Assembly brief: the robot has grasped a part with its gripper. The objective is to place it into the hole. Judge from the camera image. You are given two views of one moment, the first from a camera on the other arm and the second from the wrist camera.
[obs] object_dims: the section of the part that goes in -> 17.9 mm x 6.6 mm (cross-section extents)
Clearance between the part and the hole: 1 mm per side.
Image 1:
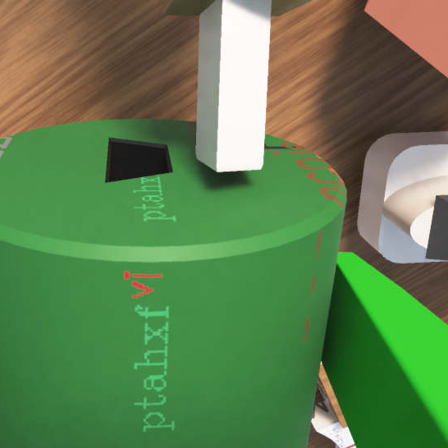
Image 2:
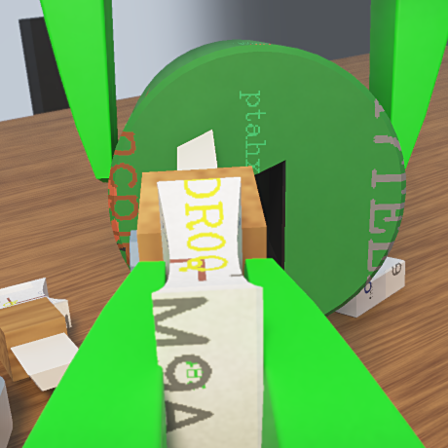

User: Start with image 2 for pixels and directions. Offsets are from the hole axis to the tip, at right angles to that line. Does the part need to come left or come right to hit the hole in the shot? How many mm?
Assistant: Right, 12.5 mm

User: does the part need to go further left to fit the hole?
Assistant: no

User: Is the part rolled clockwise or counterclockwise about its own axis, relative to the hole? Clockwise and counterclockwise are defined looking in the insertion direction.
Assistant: counterclockwise

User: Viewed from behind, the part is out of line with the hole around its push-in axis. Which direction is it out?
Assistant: Counterclockwise

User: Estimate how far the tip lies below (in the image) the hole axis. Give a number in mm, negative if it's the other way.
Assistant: -9.1

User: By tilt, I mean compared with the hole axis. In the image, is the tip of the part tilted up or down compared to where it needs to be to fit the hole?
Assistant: up

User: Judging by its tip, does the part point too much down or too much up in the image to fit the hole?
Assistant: up

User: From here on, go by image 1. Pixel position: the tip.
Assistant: (228, 164)

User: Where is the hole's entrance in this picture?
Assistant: (138, 157)

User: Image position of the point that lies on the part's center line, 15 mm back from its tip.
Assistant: (233, 52)

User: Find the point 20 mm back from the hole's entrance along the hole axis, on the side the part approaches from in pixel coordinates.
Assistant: (139, 20)

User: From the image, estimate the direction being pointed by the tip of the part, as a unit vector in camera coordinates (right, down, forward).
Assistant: [0.00, 0.98, 0.21]

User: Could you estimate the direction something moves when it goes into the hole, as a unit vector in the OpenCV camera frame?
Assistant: [0.00, 0.91, 0.41]

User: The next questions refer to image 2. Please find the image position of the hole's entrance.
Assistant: (260, 218)

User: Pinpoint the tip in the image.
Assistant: (196, 174)

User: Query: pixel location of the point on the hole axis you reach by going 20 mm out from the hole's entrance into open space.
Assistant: (273, 248)

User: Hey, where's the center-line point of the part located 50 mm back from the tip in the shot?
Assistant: (207, 329)

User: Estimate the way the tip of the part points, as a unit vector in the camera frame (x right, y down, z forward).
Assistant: [0.00, -0.48, 0.88]

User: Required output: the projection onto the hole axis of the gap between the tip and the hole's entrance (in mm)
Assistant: 1.9 mm

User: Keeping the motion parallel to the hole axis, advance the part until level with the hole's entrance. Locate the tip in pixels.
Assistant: (196, 172)

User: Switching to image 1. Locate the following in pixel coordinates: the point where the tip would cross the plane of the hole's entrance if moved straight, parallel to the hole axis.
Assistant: (227, 178)

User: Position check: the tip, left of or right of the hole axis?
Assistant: right

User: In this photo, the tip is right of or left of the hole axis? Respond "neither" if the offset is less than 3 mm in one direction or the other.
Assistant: right
